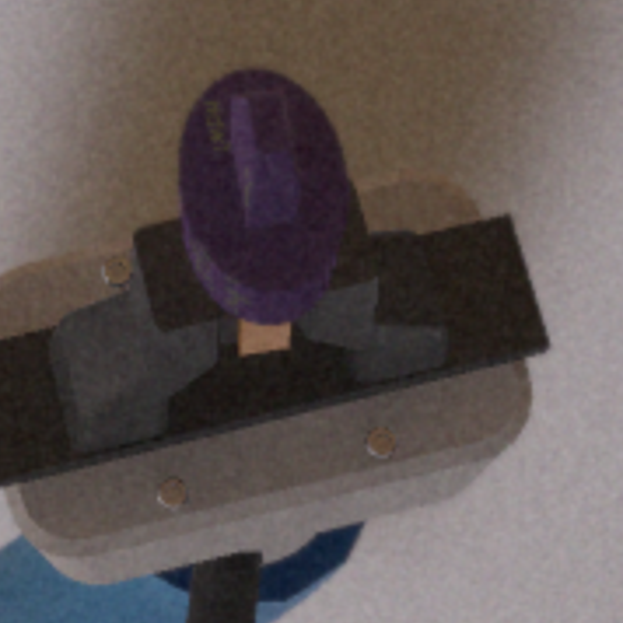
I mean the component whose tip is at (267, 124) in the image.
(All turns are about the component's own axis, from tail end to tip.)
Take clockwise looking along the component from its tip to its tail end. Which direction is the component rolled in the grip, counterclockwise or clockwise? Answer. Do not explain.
Clockwise

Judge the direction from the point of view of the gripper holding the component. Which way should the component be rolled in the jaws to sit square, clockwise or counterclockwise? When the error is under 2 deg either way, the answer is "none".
Clockwise
